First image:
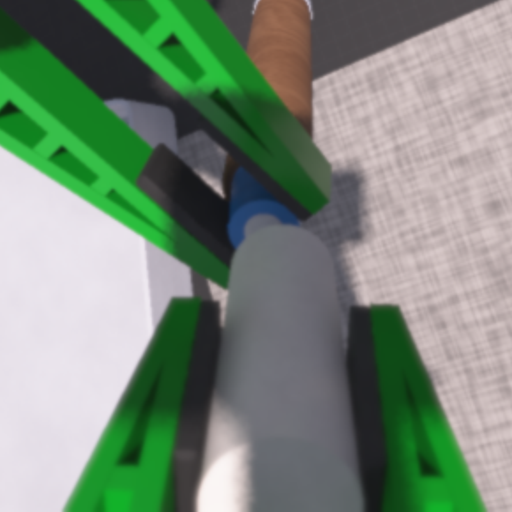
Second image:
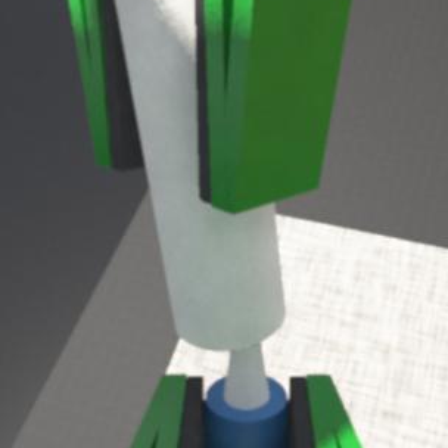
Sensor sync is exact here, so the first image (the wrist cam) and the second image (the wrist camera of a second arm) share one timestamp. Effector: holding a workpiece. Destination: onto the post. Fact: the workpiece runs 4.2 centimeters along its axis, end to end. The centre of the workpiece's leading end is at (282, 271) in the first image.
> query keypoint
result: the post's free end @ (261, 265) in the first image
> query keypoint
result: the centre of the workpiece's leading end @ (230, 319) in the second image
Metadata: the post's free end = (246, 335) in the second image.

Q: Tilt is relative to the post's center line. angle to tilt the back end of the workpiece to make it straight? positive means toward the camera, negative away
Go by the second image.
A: -4.7°
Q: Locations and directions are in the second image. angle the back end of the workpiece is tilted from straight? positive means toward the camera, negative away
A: +4.7°
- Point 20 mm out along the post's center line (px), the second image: (246, 177)
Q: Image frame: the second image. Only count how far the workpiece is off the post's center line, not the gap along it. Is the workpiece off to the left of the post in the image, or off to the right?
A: It's off to the left.
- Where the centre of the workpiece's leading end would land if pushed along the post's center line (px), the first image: (282, 266)
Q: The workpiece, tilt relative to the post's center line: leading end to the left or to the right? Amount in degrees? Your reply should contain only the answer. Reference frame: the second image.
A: 6.6° right
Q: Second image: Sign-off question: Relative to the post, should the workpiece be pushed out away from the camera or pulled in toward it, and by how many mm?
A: In toward the camera, 2.2 mm
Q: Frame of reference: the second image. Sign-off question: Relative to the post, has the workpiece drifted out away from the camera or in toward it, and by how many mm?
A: Out away from the camera, 2.2 mm
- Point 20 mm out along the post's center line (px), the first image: (252, 369)
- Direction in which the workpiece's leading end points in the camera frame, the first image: [0.00, -0.25, 0.97]
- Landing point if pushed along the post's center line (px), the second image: (231, 326)
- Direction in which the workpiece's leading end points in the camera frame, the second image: [0.11, 0.92, 0.38]
